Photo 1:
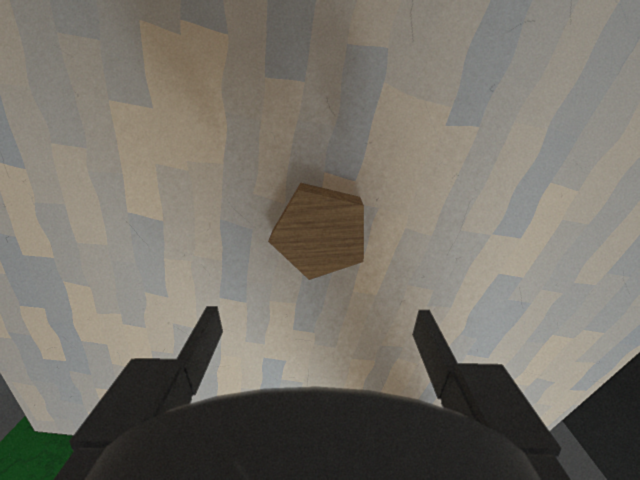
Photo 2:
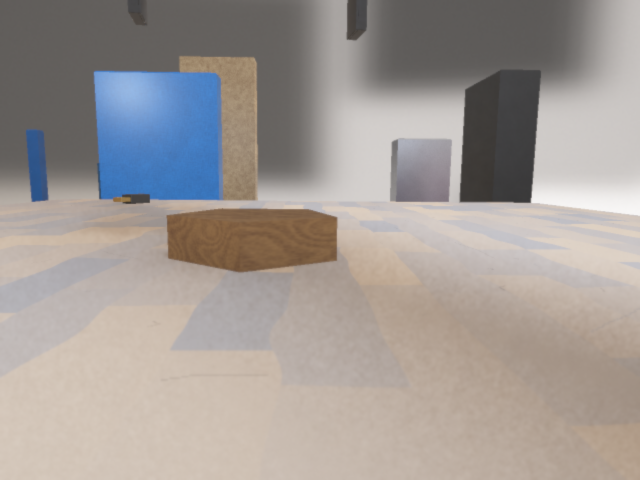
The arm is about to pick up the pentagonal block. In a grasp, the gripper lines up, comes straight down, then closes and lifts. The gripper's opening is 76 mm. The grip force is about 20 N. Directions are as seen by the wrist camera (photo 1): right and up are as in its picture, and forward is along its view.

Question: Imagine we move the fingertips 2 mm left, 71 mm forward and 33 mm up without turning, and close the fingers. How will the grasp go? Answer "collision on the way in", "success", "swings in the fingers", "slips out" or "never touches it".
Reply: success

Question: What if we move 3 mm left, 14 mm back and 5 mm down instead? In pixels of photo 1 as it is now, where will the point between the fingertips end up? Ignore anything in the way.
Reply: [308, 349]

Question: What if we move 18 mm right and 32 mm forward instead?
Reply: [353, 301]

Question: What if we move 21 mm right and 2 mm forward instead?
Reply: [371, 319]

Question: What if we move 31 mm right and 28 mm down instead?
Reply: [396, 391]

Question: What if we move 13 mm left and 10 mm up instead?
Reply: [284, 295]

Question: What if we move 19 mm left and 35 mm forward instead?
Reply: [282, 299]

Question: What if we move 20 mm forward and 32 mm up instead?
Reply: [318, 238]
